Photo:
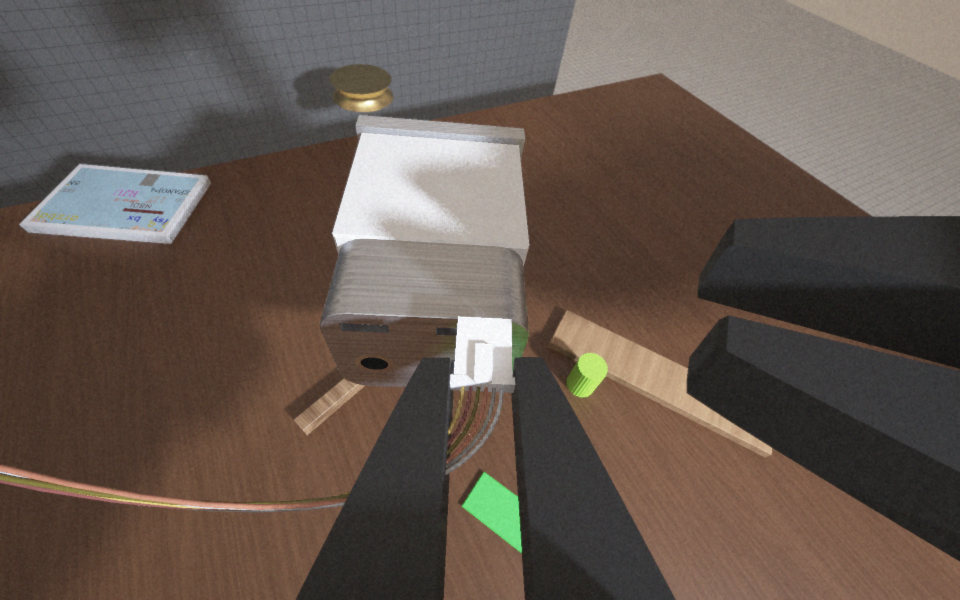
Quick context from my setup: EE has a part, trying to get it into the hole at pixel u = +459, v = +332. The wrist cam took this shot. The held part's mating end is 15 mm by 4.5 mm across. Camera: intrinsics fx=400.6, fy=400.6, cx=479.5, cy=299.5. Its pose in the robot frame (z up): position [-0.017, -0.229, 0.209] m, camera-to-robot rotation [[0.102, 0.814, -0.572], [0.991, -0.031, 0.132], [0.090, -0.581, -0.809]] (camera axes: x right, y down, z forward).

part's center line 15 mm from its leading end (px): [483, 368]
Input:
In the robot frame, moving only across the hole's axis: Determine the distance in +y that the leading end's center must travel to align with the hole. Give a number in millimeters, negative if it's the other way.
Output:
-6.4
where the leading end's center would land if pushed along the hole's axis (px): [484, 302]
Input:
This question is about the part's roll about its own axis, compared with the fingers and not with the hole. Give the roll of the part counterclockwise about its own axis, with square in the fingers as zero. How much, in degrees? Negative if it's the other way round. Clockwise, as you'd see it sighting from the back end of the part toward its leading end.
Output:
-2
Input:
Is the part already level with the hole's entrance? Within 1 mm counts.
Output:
no
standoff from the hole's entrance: 6.6 mm
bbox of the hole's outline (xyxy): [436, 327, 483, 336]
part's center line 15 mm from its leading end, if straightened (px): [485, 369]
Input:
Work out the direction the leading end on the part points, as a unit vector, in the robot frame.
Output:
[-0.99, 0.14, -0.01]
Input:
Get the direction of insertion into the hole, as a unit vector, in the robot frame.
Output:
[-1.00, 0.10, 0.00]
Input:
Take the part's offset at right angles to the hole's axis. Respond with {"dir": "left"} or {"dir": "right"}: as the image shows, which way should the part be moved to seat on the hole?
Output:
{"dir": "left"}
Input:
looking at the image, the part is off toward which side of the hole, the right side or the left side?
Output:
the right side
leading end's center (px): [484, 321]
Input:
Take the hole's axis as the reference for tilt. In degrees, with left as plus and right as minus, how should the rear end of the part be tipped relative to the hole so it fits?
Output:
-2°
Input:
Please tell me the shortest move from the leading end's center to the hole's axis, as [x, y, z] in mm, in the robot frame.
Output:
[-0.6, -6.4, -17.5]
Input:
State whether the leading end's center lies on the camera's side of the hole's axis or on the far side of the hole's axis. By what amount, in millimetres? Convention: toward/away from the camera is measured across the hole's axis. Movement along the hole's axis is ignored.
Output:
17.0 mm to the camera's side
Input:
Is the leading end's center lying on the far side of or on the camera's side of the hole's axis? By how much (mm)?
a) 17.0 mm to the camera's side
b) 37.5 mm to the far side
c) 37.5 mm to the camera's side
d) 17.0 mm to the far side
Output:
a
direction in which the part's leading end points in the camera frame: [0.03, -0.80, 0.59]
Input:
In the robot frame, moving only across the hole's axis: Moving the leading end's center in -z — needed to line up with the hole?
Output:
yes
